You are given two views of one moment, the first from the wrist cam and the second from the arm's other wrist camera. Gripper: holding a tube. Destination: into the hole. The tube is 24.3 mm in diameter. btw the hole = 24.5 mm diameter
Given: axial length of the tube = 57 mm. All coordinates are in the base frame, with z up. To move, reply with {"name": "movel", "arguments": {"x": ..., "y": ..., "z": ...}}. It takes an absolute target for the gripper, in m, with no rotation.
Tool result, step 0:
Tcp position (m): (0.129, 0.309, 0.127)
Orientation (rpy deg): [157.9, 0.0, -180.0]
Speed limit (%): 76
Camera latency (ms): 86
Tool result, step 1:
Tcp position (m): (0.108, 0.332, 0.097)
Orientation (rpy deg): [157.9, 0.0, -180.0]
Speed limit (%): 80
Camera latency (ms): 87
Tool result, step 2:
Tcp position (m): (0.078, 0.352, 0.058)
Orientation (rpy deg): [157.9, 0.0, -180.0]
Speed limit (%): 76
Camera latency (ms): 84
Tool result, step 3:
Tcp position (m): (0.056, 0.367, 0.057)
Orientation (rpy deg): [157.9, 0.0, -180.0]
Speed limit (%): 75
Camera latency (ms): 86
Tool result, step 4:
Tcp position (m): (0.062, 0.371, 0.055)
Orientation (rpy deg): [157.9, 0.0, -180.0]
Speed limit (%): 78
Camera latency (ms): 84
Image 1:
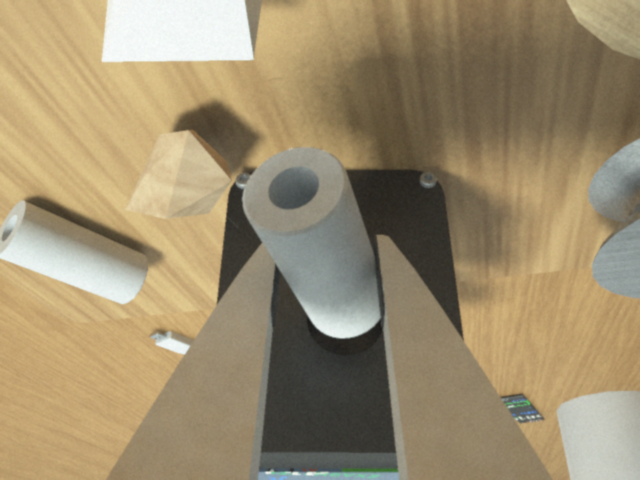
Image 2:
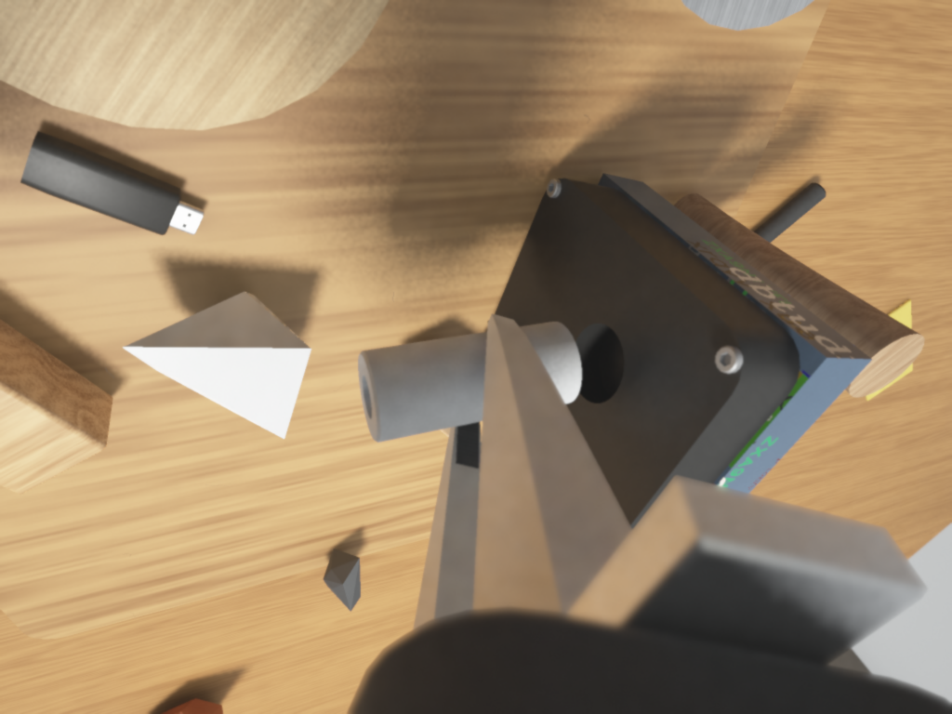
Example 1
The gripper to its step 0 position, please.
{"name": "movel", "arguments": {"x": 0.129, "y": 0.309, "z": 0.127}}
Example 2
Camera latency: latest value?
84 ms
